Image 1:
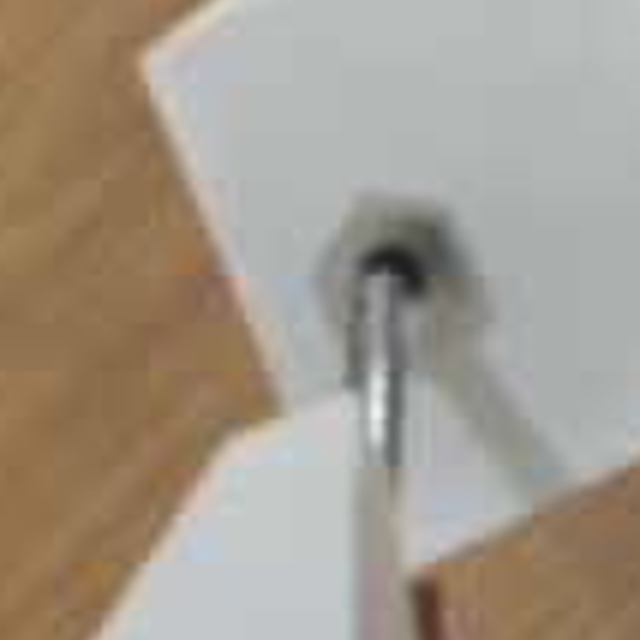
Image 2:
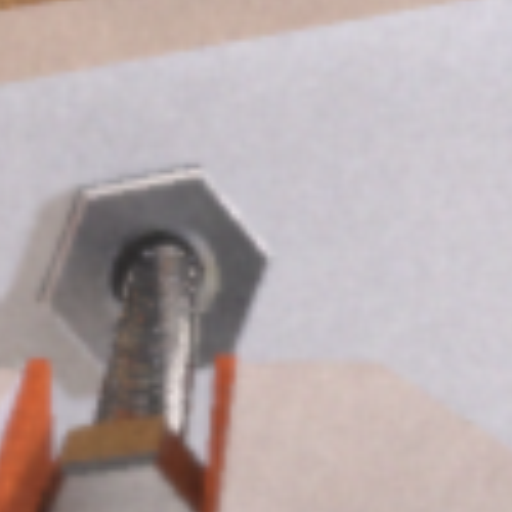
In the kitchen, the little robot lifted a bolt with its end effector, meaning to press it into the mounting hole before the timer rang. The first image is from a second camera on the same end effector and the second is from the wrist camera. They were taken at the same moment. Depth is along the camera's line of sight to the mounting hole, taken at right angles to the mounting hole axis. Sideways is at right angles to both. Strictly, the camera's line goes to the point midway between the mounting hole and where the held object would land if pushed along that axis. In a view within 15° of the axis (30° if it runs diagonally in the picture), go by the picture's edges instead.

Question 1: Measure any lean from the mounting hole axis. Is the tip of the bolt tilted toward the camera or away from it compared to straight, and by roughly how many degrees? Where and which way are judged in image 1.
Toward the camera, 7°
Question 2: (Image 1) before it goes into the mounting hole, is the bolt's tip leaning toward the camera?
yes
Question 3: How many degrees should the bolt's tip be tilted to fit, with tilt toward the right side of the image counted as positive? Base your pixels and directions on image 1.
13°
